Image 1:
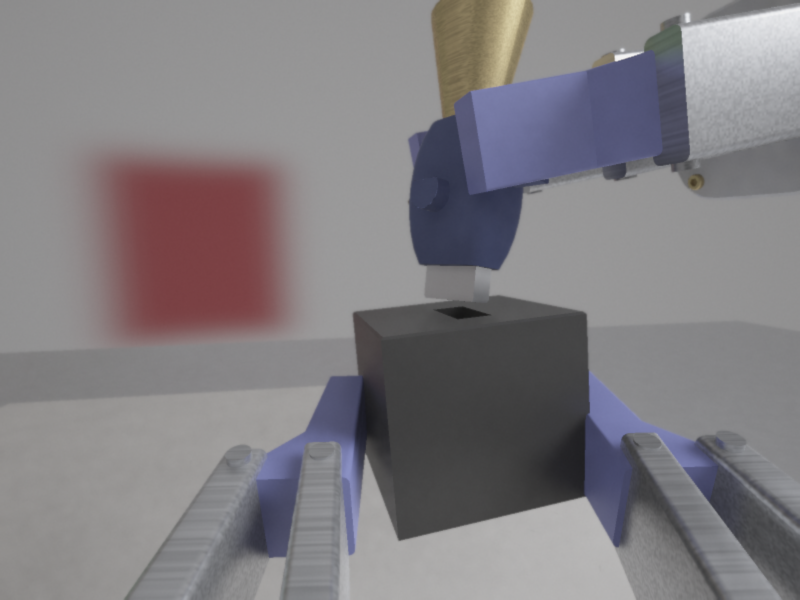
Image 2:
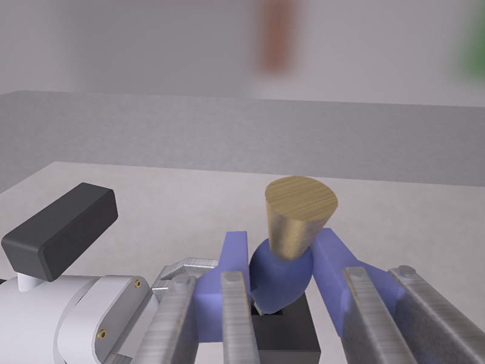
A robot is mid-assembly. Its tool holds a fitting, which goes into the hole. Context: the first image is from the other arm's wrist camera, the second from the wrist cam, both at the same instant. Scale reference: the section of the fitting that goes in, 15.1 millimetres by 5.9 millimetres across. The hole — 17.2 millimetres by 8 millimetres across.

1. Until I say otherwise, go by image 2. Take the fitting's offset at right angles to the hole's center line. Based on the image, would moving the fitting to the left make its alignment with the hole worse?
No

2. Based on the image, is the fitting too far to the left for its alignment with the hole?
No

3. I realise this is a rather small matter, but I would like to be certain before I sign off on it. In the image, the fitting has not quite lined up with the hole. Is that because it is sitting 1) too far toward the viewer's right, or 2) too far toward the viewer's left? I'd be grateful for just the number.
1

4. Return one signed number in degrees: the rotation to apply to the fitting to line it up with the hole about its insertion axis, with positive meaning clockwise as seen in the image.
29

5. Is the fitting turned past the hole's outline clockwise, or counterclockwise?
counterclockwise

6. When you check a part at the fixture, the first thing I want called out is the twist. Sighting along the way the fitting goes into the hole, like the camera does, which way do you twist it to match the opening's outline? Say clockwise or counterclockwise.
clockwise

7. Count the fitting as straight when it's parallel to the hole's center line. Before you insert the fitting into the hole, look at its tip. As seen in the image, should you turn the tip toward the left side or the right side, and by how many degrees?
The right side, 6 degrees

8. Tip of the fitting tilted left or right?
Left

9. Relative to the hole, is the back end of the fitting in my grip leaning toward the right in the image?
Yes

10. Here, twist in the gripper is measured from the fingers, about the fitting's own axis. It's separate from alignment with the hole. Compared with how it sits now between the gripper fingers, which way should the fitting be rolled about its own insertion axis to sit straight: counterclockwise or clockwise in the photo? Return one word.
clockwise

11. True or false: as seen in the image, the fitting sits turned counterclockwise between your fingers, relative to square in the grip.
True

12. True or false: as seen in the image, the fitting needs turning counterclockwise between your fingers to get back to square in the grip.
False

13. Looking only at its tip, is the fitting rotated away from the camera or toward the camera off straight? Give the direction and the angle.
Away from the camera, 10°

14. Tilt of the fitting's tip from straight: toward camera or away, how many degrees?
Away, 10°
